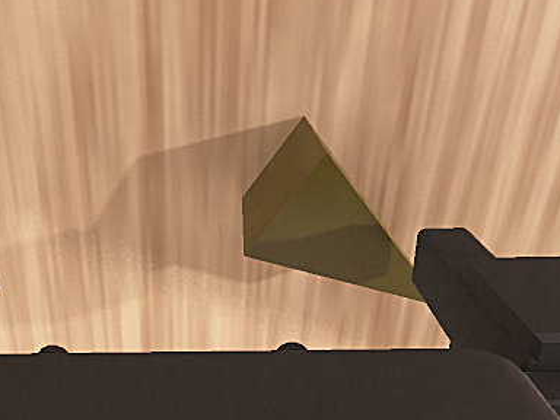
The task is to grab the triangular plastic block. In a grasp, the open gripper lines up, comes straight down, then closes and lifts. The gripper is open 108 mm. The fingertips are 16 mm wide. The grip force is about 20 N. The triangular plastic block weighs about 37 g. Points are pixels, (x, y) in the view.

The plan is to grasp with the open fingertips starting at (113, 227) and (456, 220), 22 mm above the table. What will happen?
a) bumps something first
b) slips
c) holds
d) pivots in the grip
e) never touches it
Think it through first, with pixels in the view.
Way in: clear.
The fingers overlap it by 17 mm from their tips.
Width at the pads: 43 mm
Once gripped, the pads press on it about 5° from head-on.
Weight: about 37 g
Center of mass: (325, 210), 5 mm horizontally from the middle of where it's gripped
The pads can hold that.
Answer: c
